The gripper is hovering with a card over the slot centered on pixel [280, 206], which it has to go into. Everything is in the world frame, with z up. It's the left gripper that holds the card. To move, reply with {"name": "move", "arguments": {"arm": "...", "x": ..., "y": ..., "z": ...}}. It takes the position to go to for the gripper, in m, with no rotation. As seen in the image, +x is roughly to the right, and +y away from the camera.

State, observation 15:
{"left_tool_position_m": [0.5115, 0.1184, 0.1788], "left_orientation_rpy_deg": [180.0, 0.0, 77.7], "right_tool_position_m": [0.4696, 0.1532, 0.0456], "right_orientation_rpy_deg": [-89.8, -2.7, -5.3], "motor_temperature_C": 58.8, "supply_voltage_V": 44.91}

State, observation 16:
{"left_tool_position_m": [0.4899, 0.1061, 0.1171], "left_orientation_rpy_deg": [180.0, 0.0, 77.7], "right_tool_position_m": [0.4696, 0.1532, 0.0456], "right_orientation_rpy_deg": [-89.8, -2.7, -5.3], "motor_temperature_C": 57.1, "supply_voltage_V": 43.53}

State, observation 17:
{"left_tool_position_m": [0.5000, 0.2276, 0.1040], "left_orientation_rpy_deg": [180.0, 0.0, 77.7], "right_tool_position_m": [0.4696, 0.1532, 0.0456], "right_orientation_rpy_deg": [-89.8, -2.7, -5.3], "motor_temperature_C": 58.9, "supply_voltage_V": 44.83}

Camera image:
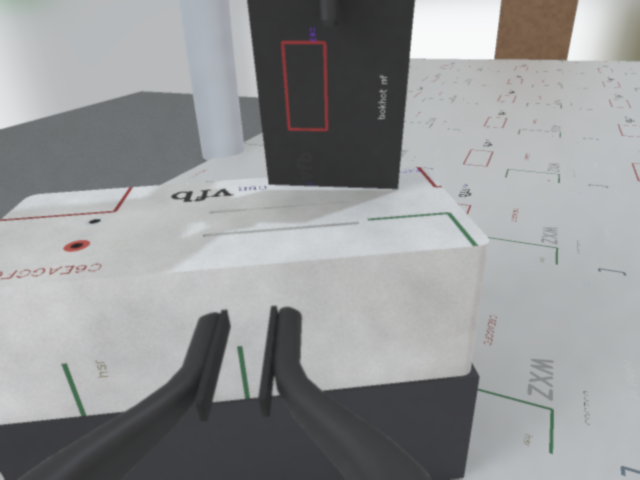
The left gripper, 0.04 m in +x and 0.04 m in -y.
{"name": "move", "arguments": {"arm": "left", "x": 0.5400, "y": 0.1876, "z": 0.1040}}
